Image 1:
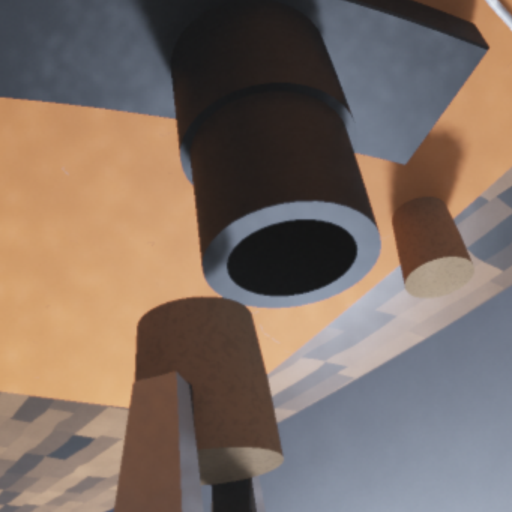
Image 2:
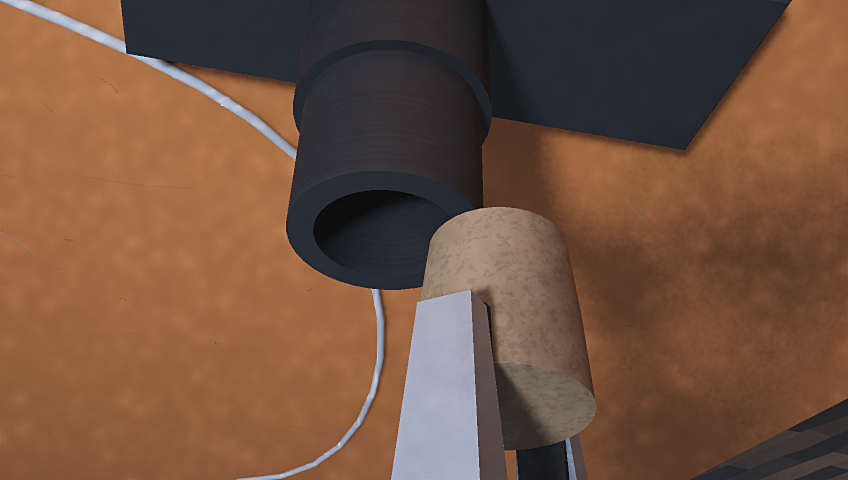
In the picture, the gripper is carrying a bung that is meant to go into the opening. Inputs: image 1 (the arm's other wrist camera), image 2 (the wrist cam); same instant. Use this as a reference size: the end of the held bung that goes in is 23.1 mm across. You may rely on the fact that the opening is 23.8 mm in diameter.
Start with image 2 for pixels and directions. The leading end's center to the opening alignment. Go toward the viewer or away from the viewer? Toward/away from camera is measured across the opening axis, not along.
away
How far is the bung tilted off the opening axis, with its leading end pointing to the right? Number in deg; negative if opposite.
1
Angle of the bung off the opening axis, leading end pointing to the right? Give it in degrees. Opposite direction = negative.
1
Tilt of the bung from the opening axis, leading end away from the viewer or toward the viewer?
away
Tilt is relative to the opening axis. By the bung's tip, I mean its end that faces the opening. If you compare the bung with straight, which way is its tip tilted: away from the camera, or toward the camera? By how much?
Away from the camera, 3 degrees
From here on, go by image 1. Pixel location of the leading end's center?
[194, 325]
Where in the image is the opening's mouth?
[292, 260]
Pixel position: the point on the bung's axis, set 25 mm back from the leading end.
[208, 462]
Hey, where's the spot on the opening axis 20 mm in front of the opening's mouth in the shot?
[310, 362]
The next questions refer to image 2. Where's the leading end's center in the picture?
[497, 252]
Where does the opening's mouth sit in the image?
[385, 236]
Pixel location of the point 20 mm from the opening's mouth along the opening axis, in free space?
[378, 343]
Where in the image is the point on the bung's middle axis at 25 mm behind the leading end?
[500, 403]
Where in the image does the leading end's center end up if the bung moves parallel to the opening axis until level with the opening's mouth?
[495, 209]
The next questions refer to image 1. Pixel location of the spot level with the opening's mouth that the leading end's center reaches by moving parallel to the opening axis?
[191, 285]
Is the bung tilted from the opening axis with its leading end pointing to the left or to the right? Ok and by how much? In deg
left, 1 deg
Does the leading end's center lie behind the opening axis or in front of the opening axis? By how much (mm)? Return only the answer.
behind, 4 mm
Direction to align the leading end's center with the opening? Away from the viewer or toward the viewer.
toward
